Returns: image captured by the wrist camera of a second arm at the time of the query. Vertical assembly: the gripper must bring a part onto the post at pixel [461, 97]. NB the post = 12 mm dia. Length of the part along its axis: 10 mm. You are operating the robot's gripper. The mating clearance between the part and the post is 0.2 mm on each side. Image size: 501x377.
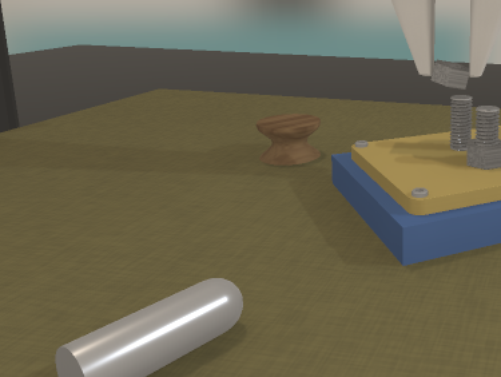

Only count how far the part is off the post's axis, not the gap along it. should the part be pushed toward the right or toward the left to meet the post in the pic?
toward the right

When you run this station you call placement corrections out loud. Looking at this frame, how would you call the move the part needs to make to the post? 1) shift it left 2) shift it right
2

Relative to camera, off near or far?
Far

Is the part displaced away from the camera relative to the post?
Yes

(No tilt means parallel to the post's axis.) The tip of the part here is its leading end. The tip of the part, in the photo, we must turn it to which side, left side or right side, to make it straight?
right
